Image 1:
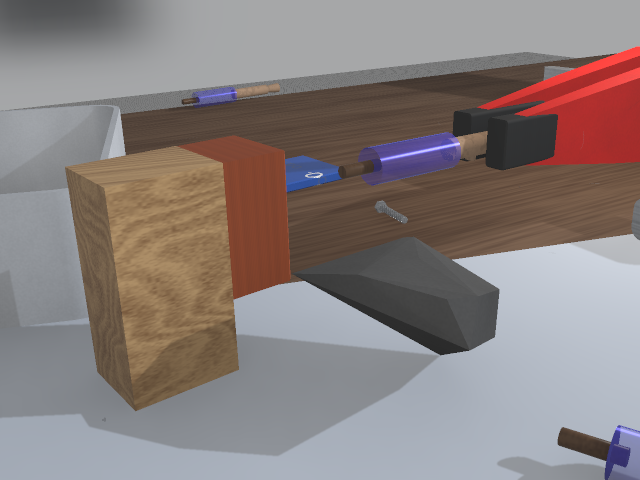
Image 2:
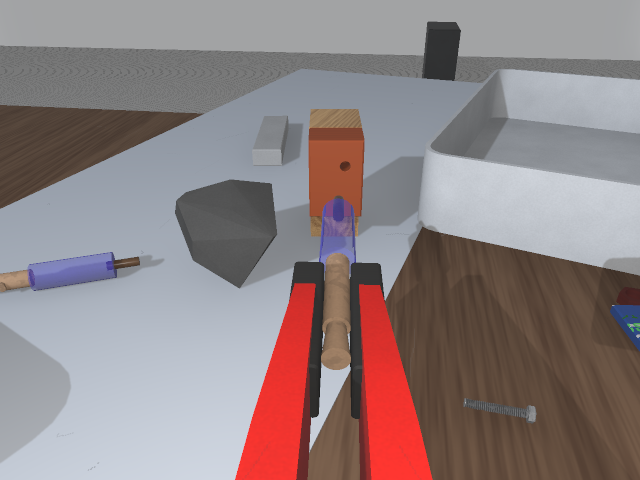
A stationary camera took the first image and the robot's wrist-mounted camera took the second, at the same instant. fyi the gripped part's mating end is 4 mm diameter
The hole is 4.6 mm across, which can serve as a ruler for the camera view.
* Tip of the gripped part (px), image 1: (342,172)
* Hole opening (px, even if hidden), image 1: (254,180)
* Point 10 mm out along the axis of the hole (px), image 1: (284,173)
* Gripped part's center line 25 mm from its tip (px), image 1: (404,159)
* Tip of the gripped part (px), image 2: (338,199)
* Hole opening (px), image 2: (345,166)
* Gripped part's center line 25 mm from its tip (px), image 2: (338,232)
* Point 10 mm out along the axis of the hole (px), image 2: (346,175)
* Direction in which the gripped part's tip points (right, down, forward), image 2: [0.04, -0.52, 0.85]
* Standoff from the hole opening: 28 mm
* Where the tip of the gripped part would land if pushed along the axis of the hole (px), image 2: (337,171)
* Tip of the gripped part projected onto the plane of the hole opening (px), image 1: (262,191)
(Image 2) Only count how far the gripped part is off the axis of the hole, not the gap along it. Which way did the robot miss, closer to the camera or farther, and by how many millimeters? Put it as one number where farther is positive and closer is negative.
+2 mm
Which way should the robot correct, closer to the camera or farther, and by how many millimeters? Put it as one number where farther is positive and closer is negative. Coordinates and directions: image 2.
-2 mm
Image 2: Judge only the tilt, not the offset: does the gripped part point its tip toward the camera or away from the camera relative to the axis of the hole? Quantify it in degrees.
1° toward
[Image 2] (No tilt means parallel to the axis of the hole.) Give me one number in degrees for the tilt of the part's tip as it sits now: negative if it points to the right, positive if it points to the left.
-2°
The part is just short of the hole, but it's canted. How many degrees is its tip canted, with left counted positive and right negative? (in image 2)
-2°
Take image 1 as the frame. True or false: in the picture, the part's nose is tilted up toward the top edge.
True
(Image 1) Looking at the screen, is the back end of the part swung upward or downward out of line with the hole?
downward
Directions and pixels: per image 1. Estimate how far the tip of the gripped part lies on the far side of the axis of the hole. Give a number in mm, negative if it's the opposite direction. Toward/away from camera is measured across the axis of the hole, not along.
-3
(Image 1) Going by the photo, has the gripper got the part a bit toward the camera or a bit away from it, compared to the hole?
A bit toward the camera, 3 mm.
